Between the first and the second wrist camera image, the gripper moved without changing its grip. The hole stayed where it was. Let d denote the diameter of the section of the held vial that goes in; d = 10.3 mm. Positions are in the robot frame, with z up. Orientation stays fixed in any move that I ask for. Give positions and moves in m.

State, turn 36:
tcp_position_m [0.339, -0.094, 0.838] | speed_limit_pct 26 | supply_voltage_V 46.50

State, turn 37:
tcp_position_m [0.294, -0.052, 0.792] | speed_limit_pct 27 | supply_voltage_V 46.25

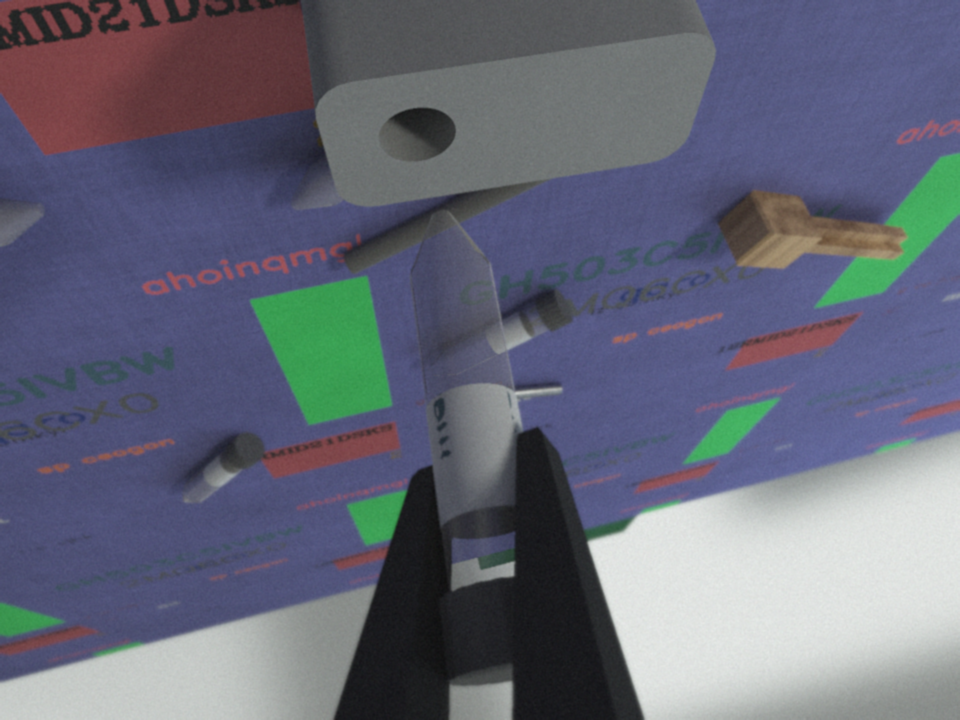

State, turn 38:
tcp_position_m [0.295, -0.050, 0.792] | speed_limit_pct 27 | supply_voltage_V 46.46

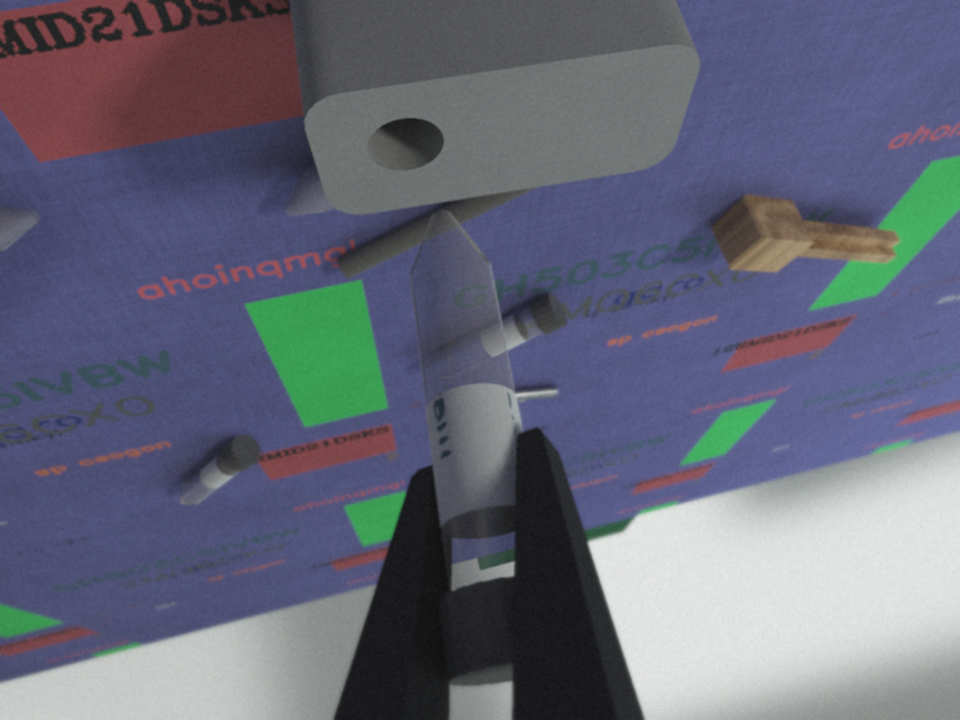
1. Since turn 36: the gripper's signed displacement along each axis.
[-0.044, 0.044, -0.046]
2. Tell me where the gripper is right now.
[0.295, -0.050, 0.792]
